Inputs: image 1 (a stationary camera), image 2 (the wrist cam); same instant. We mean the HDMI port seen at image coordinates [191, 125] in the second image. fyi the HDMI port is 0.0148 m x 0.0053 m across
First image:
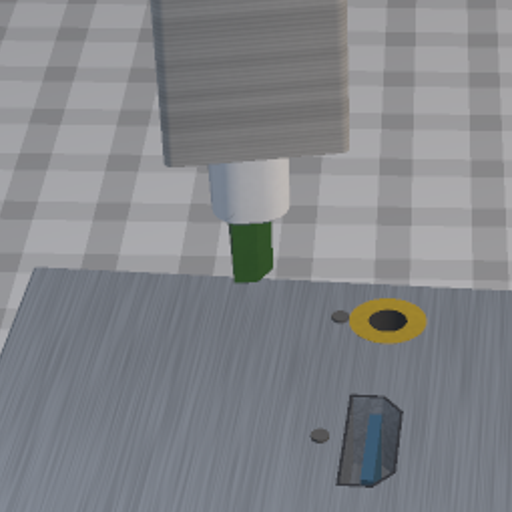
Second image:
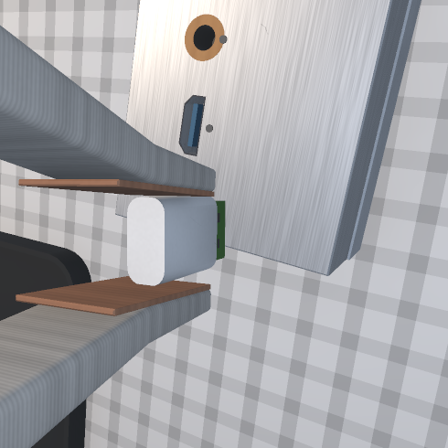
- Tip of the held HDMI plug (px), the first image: [250, 245]
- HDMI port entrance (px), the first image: [371, 440]
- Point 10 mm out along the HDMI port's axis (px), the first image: [371, 361]
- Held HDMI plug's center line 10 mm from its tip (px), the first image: [247, 173]
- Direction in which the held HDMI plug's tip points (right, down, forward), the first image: [0.01, 0.87, 0.50]
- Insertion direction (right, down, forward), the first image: [0.00, 0.91, 0.42]
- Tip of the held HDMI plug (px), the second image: [217, 228]
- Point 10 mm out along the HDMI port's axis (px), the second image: [172, 124]
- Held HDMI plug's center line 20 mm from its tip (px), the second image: [178, 235]
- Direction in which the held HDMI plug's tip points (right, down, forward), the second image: [0.50, -0.08, 0.86]
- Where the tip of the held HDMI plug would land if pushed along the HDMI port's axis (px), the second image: [230, 223]
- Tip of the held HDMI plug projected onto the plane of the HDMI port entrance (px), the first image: [251, 307]
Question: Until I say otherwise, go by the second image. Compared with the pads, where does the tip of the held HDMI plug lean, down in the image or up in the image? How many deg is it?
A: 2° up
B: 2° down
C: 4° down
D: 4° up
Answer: D
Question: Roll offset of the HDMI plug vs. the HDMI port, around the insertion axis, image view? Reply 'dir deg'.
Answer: ccw 11
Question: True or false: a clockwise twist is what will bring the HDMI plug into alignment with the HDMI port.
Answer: True
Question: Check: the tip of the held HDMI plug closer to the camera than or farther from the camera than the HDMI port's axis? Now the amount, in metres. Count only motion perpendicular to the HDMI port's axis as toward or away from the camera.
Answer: 0.007 m closer
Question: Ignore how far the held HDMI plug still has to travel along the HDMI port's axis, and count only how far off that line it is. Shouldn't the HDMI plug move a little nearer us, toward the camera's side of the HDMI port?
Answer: No
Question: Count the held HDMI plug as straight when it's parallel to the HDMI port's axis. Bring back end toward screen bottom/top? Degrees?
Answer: Toward screen bottom, 5°
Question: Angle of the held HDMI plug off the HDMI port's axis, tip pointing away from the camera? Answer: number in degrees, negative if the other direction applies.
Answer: 1
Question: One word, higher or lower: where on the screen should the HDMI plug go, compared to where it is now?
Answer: higher
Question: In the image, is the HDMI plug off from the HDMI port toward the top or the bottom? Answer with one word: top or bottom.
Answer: bottom
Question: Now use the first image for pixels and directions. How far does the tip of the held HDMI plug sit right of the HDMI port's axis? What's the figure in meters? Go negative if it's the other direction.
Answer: -0.013
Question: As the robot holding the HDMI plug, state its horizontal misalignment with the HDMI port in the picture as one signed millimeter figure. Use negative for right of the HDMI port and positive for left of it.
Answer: +13 mm
